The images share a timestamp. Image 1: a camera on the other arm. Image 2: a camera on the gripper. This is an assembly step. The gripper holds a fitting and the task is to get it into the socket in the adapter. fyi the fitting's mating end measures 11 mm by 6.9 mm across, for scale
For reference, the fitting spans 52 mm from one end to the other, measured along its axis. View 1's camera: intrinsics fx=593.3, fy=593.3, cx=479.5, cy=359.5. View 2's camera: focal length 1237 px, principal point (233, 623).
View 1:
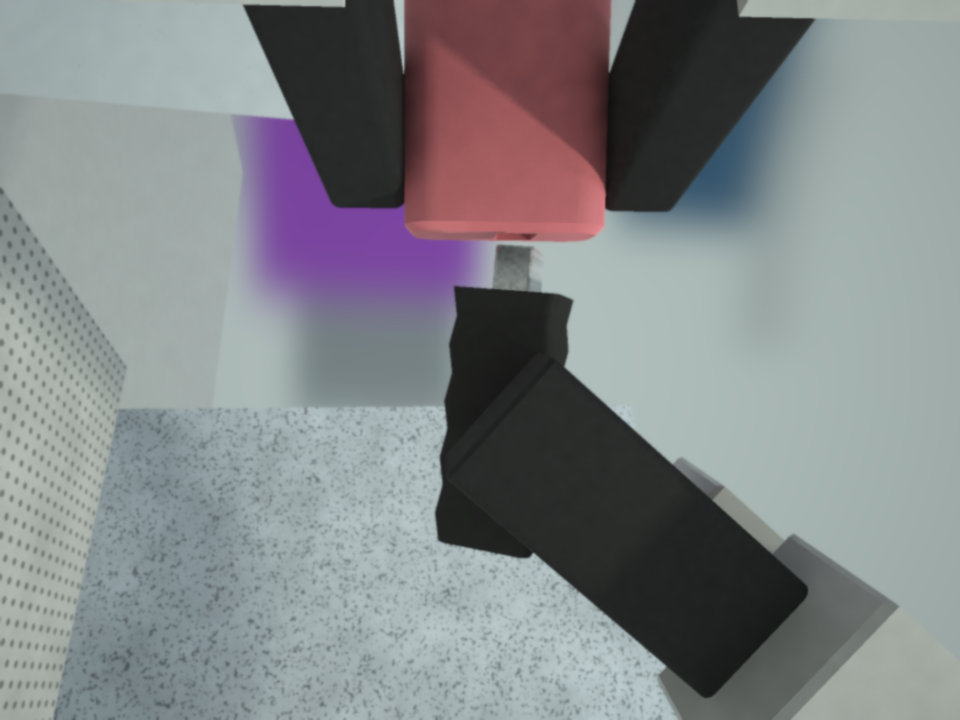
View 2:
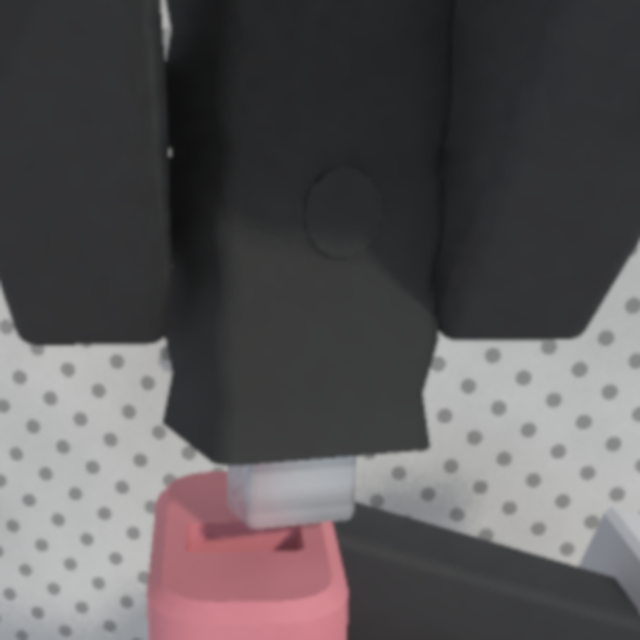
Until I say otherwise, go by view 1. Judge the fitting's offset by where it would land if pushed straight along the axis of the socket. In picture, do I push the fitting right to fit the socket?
No
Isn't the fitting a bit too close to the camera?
Yes
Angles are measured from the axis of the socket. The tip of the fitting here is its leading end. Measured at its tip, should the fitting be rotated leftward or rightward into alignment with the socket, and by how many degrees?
Leftward, 4.3°
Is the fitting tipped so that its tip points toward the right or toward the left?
Its tip points toward the right.
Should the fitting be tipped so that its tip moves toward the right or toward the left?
Its tip should move toward the left.
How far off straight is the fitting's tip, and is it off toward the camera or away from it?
1.8°, away from the camera
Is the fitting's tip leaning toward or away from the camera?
It's leaning away from the camera.
